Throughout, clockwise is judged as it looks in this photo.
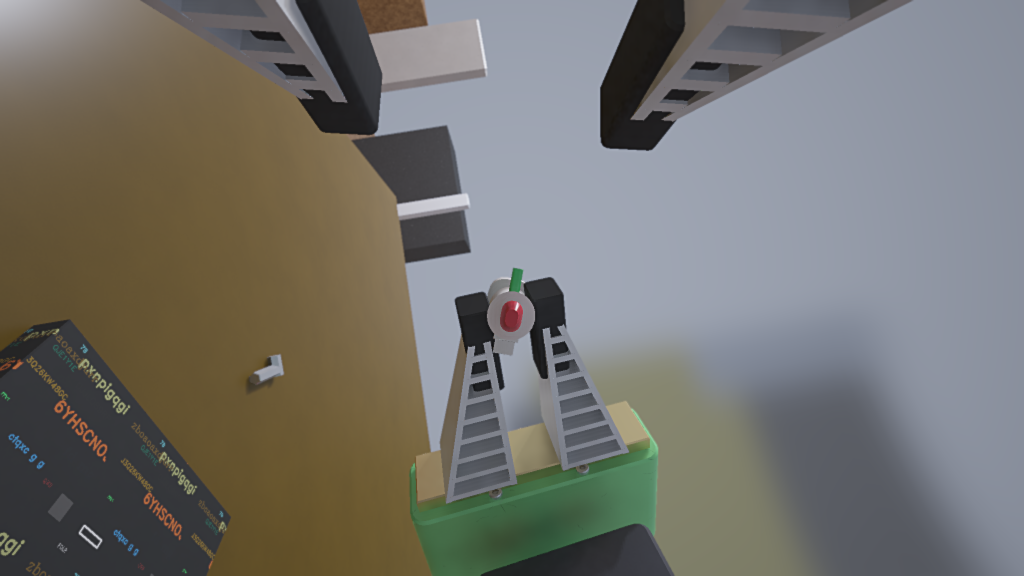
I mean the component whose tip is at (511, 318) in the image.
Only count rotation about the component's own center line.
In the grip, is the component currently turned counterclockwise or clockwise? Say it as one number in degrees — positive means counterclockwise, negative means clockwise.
-22
